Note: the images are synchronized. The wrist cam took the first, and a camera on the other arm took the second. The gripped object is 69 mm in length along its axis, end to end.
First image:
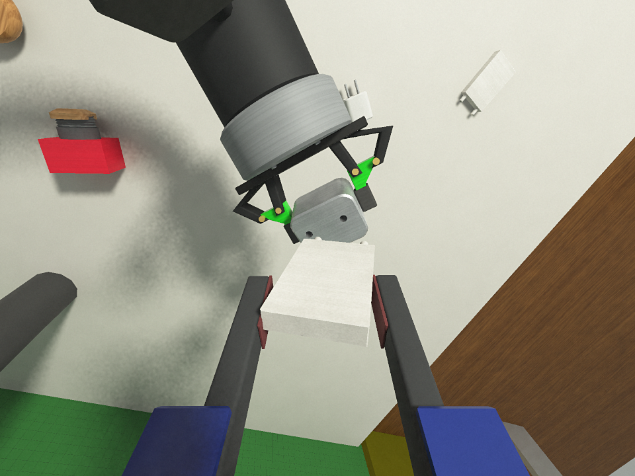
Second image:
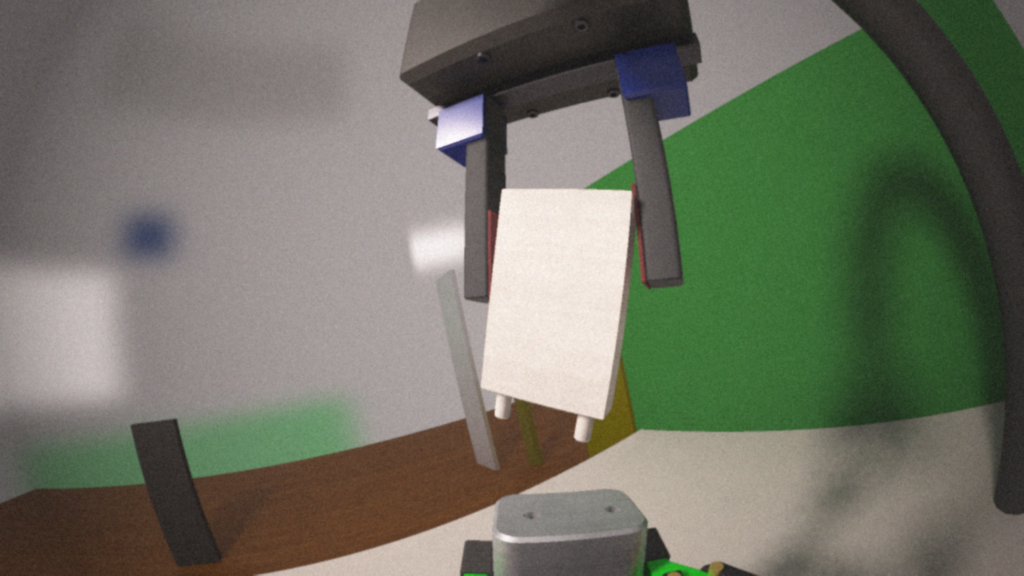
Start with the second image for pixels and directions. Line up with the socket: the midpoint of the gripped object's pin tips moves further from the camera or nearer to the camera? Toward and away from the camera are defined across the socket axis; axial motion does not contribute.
further

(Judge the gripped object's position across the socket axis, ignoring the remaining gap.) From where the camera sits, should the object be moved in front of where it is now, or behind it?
behind

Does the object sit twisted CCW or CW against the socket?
It sits twisted 28° CW.

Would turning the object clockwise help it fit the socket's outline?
No.

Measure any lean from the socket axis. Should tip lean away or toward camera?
toward

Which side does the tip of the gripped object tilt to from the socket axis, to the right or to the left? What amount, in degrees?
9° left

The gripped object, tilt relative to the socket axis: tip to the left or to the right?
left

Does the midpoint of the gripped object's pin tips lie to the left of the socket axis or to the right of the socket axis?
left

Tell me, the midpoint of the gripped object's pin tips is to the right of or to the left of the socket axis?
left
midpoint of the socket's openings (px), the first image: (325, 226)
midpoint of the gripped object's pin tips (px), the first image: (340, 242)
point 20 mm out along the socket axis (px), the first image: (326, 242)
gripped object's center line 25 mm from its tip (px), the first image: (333, 264)
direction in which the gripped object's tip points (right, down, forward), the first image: [0.22, -0.42, 0.88]
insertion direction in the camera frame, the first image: [0.01, -0.53, 0.85]
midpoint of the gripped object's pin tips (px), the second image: (540, 428)
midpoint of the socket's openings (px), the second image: (572, 513)
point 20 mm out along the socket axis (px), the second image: (573, 456)
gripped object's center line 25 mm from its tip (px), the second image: (551, 347)
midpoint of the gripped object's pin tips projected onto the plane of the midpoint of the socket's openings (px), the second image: (540, 518)
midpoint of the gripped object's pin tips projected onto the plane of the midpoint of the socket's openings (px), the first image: (337, 217)

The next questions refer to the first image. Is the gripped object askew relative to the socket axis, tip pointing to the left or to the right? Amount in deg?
11° right

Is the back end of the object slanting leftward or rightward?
It slants leftward.
